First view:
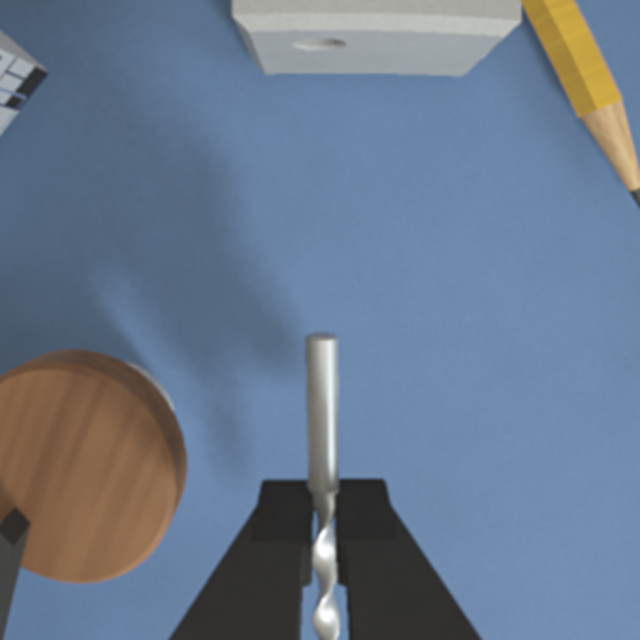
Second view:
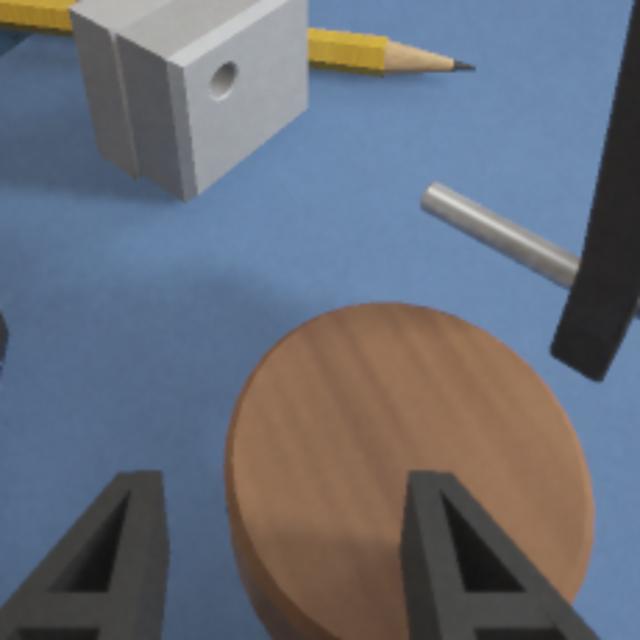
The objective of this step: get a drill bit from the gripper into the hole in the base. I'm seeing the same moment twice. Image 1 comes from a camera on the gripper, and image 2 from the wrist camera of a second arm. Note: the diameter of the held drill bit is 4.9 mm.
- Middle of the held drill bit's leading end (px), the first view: (321,334)
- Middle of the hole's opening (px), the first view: (319,44)
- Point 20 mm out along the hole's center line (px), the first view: (320,179)
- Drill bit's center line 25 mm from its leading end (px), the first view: (323,490)
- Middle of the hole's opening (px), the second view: (224,81)
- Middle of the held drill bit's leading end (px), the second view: (426,194)
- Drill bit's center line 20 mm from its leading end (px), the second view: (551,261)
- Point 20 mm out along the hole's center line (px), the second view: (309,125)
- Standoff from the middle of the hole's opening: 43 mm
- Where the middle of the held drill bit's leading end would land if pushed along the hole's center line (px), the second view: (224,88)
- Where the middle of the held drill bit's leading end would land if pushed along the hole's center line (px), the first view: (319,47)

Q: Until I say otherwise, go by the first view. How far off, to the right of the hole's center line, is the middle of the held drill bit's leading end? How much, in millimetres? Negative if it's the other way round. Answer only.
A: 0

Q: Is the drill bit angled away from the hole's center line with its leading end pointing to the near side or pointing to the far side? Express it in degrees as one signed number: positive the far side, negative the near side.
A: -1.2

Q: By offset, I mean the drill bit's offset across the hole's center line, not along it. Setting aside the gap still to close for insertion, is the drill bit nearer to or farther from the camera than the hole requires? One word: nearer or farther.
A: farther

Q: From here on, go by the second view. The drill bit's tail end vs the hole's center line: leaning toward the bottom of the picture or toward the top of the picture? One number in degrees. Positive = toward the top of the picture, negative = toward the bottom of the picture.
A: -0.5
